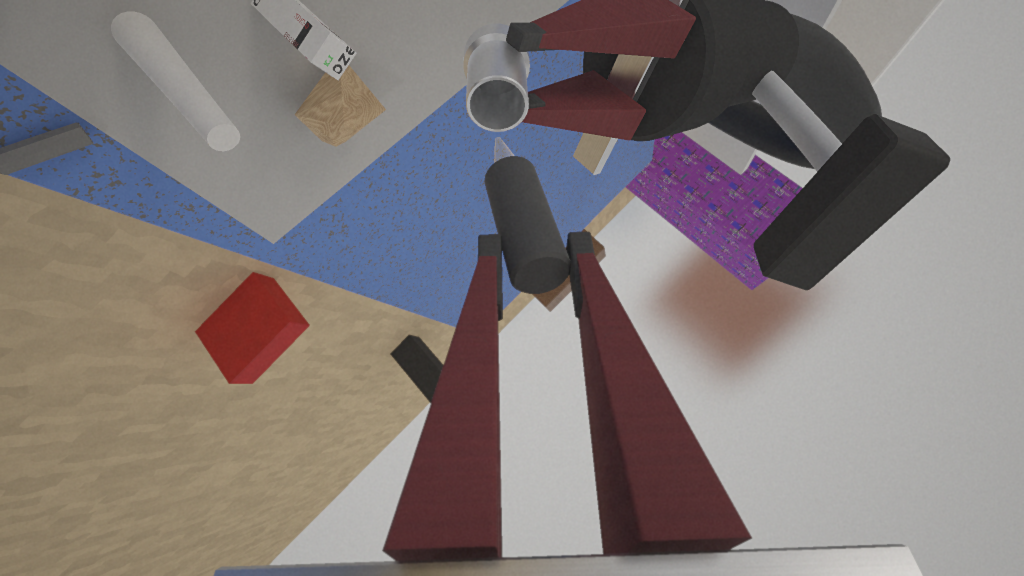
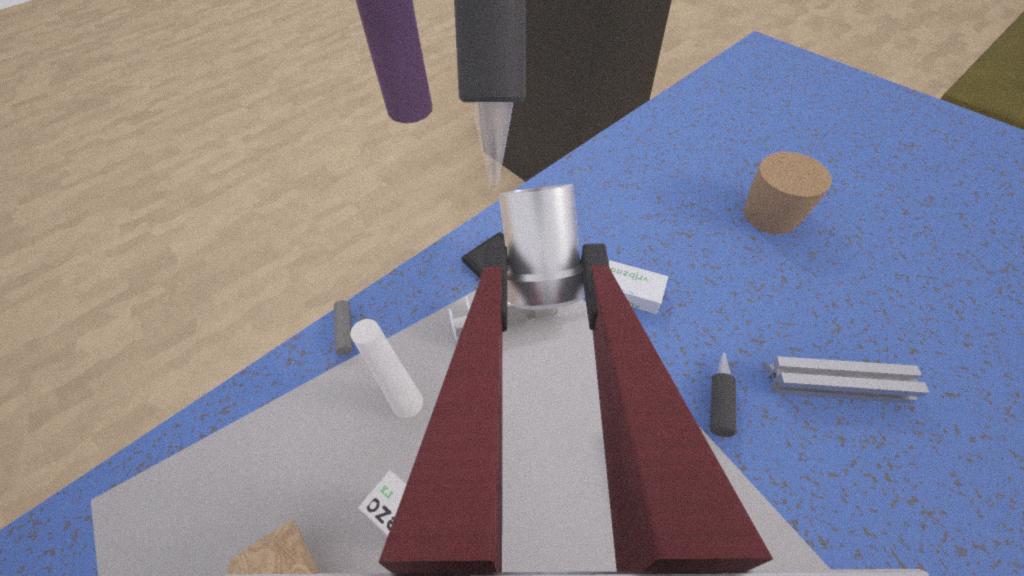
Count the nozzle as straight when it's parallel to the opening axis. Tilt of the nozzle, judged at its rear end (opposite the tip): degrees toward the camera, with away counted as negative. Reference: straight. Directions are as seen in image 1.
4°

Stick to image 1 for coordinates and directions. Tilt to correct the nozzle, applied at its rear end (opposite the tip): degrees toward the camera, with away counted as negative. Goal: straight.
-4°

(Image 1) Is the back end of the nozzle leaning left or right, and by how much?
Right, 10°

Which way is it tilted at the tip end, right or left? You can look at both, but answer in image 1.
left

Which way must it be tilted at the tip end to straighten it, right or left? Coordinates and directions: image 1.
right

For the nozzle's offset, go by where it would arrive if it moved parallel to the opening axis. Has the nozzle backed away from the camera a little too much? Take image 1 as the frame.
Yes
